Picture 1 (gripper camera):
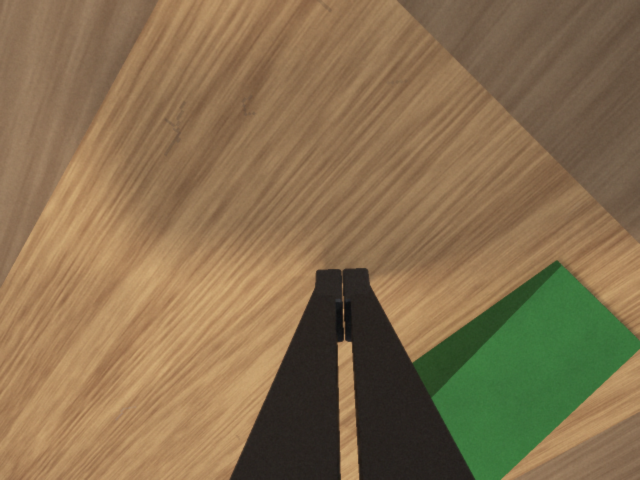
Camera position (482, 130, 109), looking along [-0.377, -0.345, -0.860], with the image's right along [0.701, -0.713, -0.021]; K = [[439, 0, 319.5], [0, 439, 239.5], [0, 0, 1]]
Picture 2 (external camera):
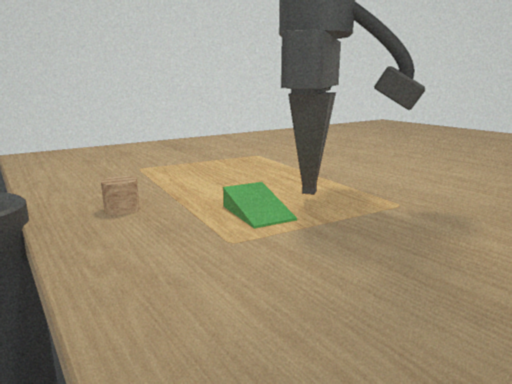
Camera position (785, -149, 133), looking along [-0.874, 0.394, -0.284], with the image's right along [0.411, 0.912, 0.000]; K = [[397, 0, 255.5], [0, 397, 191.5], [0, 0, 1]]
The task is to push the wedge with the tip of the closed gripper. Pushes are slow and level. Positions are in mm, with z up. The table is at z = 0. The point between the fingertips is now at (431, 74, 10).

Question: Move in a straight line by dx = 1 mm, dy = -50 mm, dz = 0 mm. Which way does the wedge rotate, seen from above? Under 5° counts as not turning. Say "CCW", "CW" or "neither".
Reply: neither
